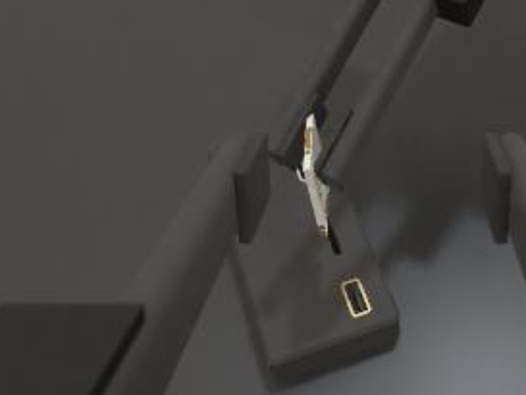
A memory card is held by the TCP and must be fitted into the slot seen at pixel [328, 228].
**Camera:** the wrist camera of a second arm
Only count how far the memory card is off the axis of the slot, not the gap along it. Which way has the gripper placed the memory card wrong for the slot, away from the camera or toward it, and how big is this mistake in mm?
Toward the camera, 16 mm.
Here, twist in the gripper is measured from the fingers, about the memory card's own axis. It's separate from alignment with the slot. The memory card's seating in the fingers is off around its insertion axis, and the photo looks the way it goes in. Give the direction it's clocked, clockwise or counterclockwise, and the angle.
counterclockwise, 31.0°
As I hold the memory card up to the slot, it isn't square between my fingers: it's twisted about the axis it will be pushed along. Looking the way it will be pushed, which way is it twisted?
Counterclockwise
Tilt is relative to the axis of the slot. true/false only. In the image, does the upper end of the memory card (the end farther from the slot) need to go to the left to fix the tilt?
false
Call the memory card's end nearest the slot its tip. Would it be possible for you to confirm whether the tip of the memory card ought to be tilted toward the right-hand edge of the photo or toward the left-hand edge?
It ought to be tilted toward the left-hand edge.
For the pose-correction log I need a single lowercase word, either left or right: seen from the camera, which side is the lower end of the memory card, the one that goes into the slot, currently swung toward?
right
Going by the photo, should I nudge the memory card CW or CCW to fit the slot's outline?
Nudge it 18.4° CCW.
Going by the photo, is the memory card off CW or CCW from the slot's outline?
It's off 18.4° CW.
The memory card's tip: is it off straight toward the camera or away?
Toward, by 5.0°.
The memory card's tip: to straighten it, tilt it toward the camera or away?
Away, by 5.0°.
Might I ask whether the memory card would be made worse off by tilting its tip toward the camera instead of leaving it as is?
Yes
